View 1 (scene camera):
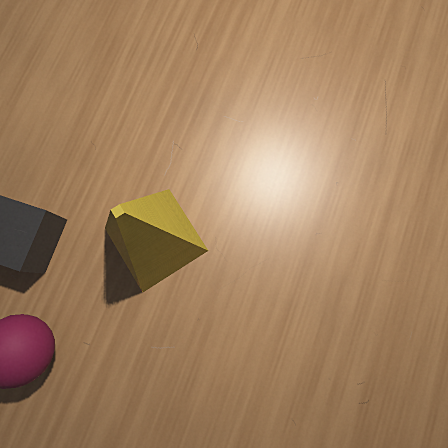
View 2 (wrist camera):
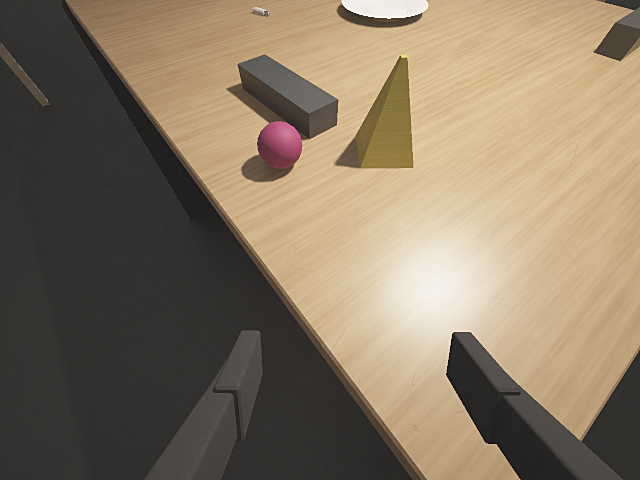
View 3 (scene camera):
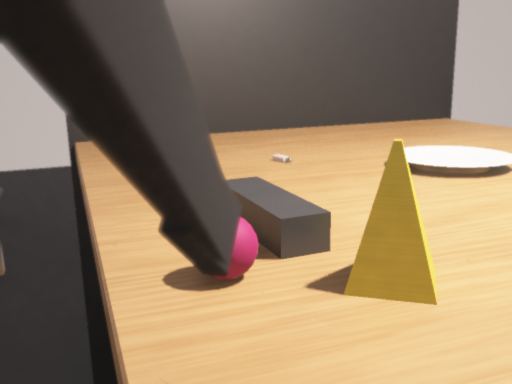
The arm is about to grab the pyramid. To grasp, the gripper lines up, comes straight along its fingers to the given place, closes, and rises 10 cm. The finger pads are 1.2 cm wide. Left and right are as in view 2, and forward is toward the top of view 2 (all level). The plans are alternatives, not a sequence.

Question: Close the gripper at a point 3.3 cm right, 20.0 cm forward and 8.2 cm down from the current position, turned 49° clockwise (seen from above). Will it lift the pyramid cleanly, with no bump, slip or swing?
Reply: No.

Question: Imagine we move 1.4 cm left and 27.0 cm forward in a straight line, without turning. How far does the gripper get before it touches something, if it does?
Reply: All the way

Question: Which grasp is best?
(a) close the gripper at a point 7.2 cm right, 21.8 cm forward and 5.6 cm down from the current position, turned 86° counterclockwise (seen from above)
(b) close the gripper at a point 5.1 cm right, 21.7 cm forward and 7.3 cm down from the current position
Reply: (b)

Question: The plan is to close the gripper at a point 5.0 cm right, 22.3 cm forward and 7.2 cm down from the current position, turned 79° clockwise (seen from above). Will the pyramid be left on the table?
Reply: No

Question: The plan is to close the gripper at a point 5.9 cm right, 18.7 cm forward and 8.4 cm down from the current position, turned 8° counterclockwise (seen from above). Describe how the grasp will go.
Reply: The fingers miss it, and close on air.

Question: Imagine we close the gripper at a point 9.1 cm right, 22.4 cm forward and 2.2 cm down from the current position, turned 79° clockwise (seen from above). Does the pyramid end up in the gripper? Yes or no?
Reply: No

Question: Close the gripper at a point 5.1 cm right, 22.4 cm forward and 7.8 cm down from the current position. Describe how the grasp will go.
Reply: It's held firmly, and lifts cleanly.

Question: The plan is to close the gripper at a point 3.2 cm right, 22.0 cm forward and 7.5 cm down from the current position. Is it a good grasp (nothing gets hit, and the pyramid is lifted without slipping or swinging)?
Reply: No
